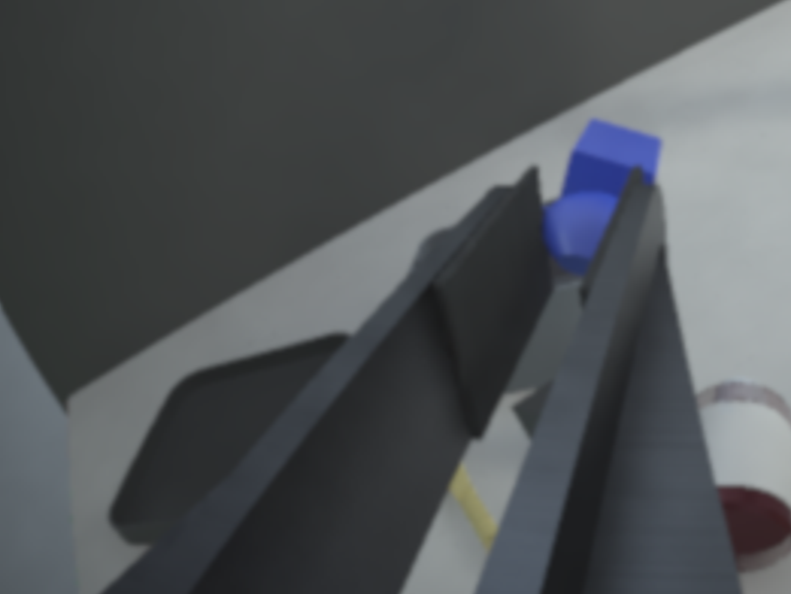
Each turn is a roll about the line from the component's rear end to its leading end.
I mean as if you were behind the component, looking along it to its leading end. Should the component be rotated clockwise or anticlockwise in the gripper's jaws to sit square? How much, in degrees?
Anticlockwise, 19°

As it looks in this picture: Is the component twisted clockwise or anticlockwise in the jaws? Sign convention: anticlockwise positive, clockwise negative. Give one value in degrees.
-19

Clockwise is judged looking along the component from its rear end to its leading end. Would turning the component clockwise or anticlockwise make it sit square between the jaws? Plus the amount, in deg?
Anticlockwise, 19°

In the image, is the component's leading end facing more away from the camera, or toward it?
Away
